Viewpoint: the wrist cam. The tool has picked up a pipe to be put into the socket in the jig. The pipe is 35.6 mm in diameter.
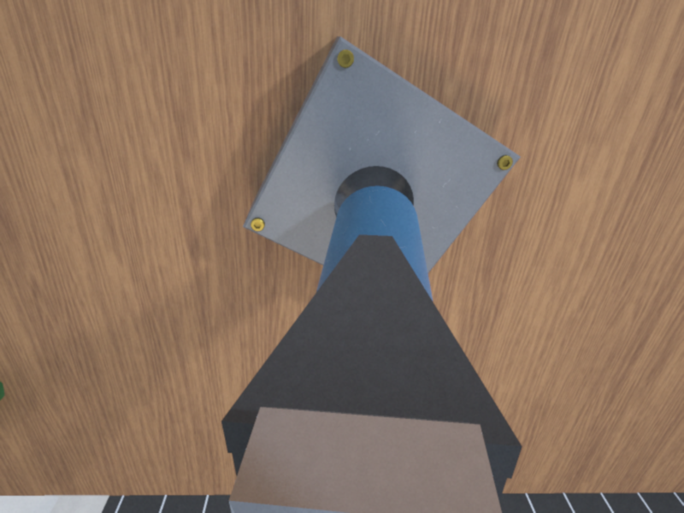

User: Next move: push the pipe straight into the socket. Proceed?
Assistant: Not yet. Tilt the pipe's back end 7° right and 3° farther from the camera, pivoting on its tip. Move the pipe 1.4 mm right and 3.7 mm closer to the camera. Then guide it straight in.

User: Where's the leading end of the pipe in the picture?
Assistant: [376, 225]

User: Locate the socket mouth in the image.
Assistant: [374, 205]

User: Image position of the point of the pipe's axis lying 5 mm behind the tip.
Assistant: [376, 230]

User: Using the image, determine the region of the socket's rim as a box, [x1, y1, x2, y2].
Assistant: [334, 166, 413, 240]

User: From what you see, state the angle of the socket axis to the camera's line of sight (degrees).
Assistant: 23°

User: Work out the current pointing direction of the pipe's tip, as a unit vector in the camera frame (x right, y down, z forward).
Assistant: [0.10, -0.47, 0.88]

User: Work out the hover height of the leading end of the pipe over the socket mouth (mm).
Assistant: 13.5 mm

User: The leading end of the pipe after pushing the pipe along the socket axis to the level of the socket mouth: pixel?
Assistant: [373, 213]

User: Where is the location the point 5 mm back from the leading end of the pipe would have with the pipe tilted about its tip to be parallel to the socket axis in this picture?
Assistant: [377, 230]
